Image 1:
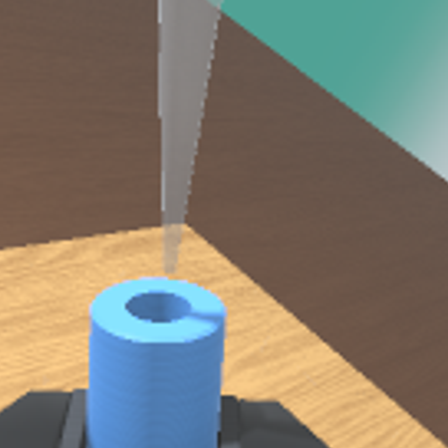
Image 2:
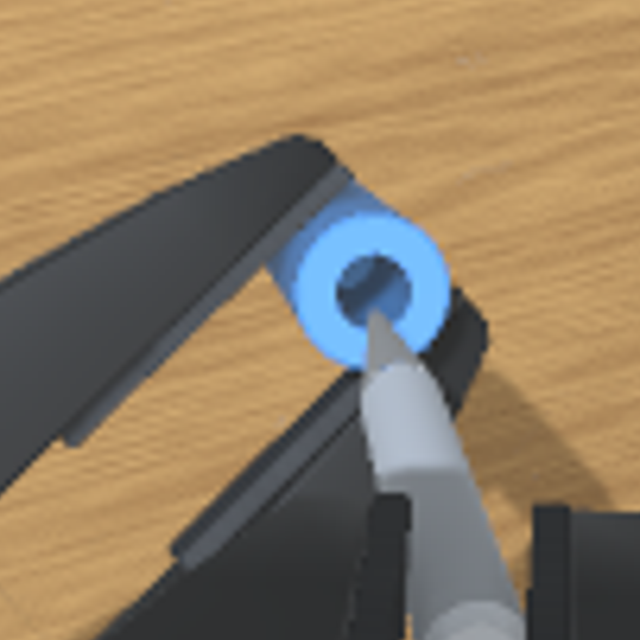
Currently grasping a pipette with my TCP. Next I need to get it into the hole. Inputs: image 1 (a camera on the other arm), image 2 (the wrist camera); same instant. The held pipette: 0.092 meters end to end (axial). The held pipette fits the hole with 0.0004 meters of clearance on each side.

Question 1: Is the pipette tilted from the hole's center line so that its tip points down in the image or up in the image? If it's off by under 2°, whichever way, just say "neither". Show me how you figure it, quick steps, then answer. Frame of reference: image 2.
Tip at (375, 316)
50 mm back along its center line: (418, 461)
If it were straight, that would be at (453, 407)
The difference has a component of 52.6 px down in the image
At about 13.91 px/mm, that's 52.6 / 13.91 = 3.8 mm
Its back end leans asin(3.8 / 50) = 4° that way, so its tip points up in the image
=> Up
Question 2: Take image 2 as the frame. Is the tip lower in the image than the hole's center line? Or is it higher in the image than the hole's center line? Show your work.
Tip at (375, 316), hole at (373, 292)
Gap along the axis ≈ 5.0 mm
Pushed straight in, it lands at (370, 309)
Its miss has a component of 17.2 px down in the image
Scale that way ≈ 10.63 px/mm
Offset = 17.2 / 10.63 = 1.6 mm
=> Lower
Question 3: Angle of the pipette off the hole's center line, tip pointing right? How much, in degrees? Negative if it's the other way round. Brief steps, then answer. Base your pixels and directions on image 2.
Tip at (375, 316)
50 mm back along its center line: (418, 461)
If it were straight, that would be at (453, 407)
The difference has a component of 34.2 px left
At about 13.71 px/mm, that's 34.2 / 13.71 = 2.5 mm
Its back end leans asin(2.5 / 50) = 3° that way, so its tip points right
=> 3
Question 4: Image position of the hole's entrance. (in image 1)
(158, 306)
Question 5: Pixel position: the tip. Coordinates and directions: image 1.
(169, 271)
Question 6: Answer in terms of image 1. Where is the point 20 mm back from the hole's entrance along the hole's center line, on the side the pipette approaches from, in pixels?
(167, 133)
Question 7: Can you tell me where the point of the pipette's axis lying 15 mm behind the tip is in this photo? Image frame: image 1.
(179, 143)
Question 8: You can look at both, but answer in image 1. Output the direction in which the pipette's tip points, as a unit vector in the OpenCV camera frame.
[-0.09, 0.91, 0.40]
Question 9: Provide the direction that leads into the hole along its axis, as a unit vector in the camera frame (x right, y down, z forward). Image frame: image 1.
[-0.07, 0.95, 0.32]
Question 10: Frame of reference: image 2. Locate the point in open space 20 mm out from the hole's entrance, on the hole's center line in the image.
(399, 320)
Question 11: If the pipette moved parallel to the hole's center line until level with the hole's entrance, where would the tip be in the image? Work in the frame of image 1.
(167, 313)
